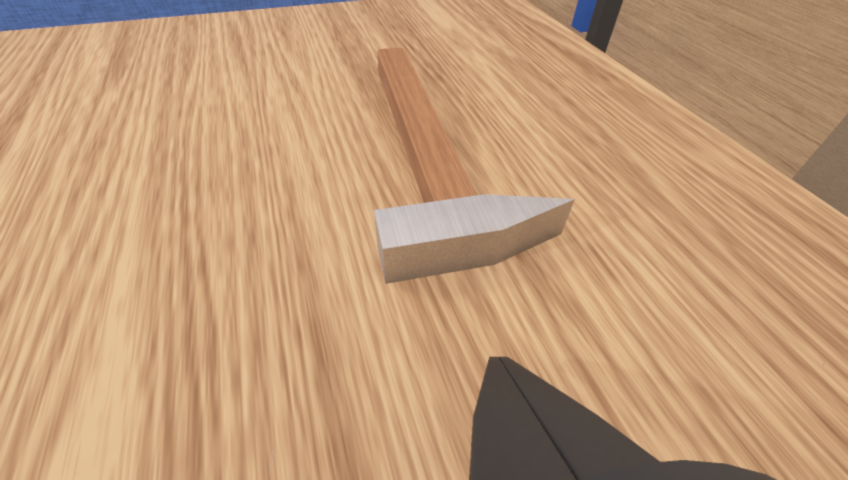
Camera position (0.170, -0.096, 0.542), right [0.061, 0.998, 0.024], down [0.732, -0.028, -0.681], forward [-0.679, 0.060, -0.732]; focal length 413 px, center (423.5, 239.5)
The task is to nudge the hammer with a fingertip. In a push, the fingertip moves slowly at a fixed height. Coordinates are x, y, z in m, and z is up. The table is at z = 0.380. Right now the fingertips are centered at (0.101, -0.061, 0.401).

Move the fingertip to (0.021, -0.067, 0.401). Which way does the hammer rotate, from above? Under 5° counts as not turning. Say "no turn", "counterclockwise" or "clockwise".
no turn

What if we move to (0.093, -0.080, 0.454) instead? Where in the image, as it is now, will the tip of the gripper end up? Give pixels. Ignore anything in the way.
(456, 253)

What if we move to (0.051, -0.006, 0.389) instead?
(587, 271)
